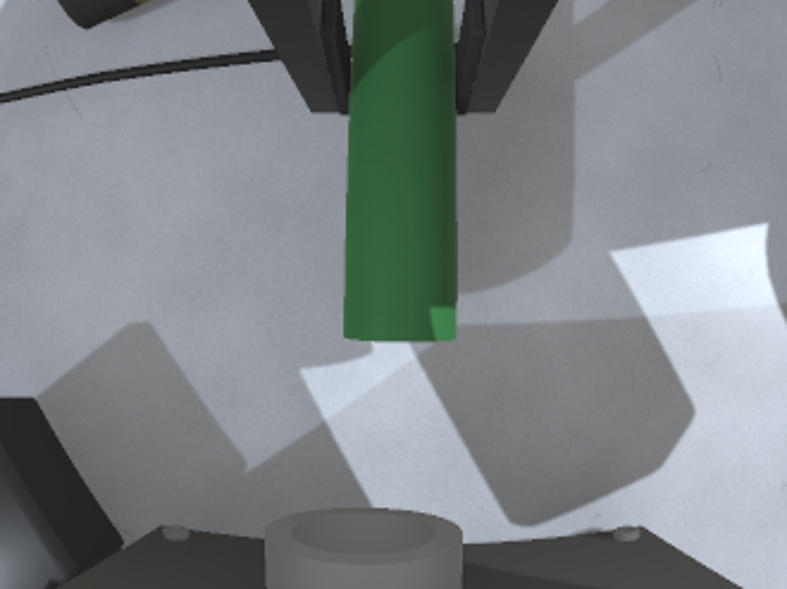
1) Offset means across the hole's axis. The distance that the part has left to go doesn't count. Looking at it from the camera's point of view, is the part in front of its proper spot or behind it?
behind
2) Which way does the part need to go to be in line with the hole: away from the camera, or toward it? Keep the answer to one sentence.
It needs to go toward the camera.
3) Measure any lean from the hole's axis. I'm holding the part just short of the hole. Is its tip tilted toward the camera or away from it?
Away from the camera.
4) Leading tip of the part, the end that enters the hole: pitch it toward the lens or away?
Toward the lens
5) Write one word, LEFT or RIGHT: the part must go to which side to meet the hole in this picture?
LEFT
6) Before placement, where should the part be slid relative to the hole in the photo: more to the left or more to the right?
It should be slid more to the left.
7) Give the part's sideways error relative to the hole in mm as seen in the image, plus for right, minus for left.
+5.7 mm
